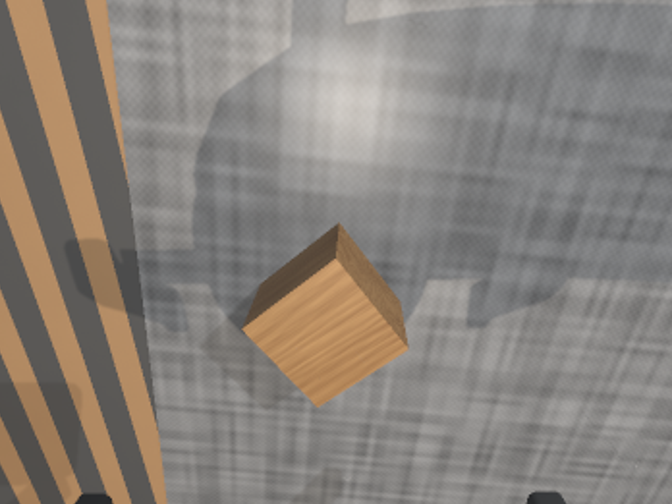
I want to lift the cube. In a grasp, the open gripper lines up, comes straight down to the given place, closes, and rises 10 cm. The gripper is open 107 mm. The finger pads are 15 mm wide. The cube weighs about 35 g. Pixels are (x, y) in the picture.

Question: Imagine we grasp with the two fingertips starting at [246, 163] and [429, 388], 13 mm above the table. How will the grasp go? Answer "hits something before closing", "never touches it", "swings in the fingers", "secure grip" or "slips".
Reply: secure grip
